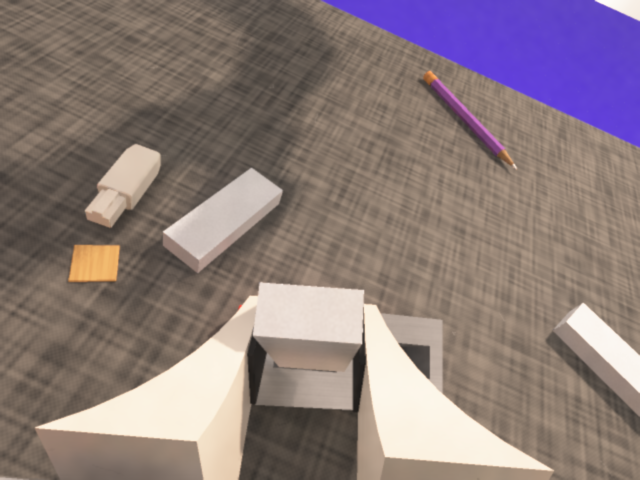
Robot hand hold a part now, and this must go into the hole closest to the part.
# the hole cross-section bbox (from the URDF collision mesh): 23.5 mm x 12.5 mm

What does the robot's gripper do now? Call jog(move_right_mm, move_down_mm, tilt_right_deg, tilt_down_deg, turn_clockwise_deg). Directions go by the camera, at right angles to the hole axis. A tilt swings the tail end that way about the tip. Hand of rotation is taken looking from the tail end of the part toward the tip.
jog(-0.1, -0.1, 15, 7, -1)
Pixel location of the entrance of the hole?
(306, 352)
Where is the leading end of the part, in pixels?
(313, 352)
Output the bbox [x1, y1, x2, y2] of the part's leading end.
[279, 333, 346, 371]
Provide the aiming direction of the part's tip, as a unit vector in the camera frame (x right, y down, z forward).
[0.00, 0.37, 0.93]
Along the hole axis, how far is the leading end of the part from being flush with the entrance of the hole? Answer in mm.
Unclear from nearly end-on: probably 2 to 19 mm. A look from the side would settle it.
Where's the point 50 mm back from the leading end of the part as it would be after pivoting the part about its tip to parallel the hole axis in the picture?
(364, 351)
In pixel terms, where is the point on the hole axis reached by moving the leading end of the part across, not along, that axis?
(312, 352)
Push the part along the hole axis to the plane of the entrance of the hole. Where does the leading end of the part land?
(307, 352)
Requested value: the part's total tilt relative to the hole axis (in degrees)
16.4 degrees
